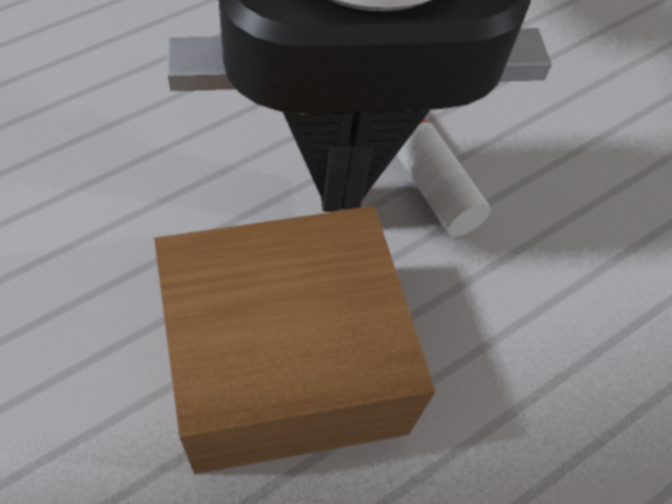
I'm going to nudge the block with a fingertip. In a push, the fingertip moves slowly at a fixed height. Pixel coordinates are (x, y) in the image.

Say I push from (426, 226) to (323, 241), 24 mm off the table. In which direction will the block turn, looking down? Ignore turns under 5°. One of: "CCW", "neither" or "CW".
CCW
